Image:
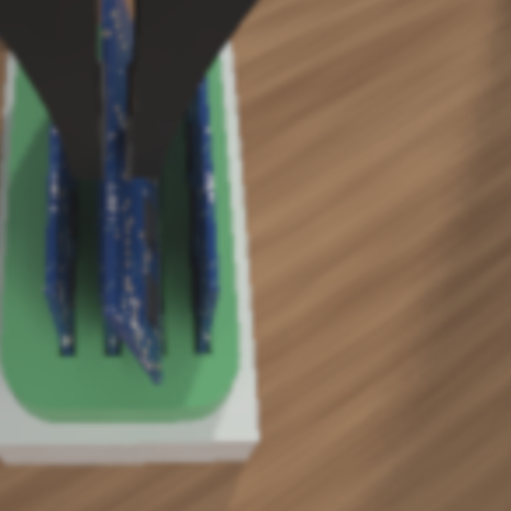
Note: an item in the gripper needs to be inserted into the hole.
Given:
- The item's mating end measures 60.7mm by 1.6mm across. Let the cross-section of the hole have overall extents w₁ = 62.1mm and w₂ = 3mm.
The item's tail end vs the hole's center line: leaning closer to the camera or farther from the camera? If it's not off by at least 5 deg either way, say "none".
none
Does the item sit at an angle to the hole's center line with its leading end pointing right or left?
Right
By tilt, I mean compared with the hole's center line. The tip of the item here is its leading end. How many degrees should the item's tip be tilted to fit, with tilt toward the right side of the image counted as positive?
-11.0°
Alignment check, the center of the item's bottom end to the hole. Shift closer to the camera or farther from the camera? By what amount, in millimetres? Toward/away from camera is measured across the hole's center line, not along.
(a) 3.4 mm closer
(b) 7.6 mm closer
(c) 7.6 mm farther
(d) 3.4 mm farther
c
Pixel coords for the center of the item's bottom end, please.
(155, 227)
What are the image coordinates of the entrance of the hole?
(154, 201)
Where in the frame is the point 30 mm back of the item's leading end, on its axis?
(121, 149)
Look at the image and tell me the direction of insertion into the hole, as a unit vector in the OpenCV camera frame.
[0.00, 0.44, 0.90]
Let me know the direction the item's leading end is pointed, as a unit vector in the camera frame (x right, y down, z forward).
[0.19, 0.44, 0.88]
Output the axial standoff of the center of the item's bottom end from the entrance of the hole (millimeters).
4.6 mm
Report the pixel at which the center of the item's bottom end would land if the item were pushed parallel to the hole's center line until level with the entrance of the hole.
(155, 237)
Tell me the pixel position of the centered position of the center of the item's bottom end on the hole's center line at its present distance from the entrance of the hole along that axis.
(154, 191)
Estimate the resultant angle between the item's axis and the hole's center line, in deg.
11.0 deg
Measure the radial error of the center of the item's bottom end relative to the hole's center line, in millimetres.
7.6 mm
